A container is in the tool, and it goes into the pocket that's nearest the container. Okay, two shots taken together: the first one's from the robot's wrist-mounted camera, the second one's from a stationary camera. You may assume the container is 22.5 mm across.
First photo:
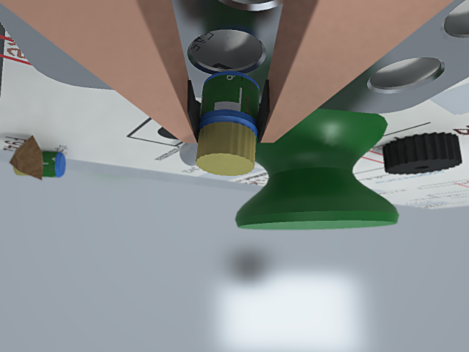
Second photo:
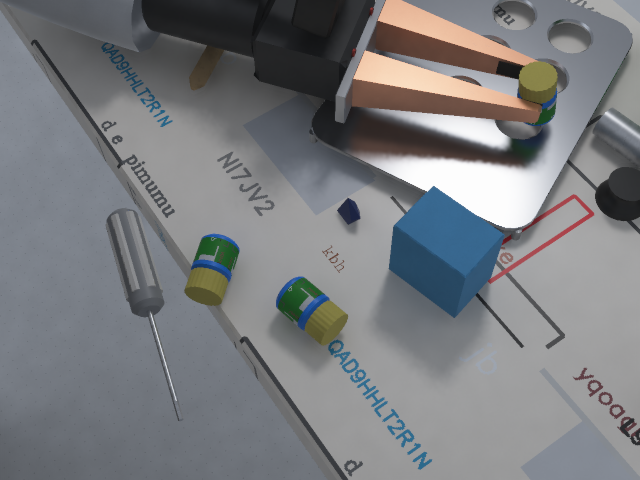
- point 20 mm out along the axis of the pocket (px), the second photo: (525, 98)
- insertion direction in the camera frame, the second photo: [0.01, 0.49, 0.87]
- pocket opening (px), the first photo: (226, 55)
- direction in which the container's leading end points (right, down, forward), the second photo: [0.17, 0.46, 0.87]
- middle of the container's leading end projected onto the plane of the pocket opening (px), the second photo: (533, 120)
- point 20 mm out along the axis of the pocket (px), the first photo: (227, 104)
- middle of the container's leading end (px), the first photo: (231, 86)
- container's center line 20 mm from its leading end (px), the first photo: (228, 130)
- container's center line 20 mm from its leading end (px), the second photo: (537, 92)

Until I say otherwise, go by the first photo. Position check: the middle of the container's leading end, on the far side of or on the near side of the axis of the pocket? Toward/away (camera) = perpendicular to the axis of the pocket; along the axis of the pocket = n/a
far side

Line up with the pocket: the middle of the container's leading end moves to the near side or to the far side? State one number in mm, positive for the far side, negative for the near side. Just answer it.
-8.4
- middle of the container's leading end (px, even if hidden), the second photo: (535, 112)
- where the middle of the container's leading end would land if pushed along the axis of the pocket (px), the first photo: (231, 67)
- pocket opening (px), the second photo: (519, 119)

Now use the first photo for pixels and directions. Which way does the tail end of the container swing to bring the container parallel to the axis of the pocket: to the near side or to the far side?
far side
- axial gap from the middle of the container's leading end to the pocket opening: 8.0 mm

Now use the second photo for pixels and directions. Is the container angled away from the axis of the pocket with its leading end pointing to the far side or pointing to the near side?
far side

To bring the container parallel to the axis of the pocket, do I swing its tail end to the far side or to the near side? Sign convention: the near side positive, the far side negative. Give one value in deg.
-5
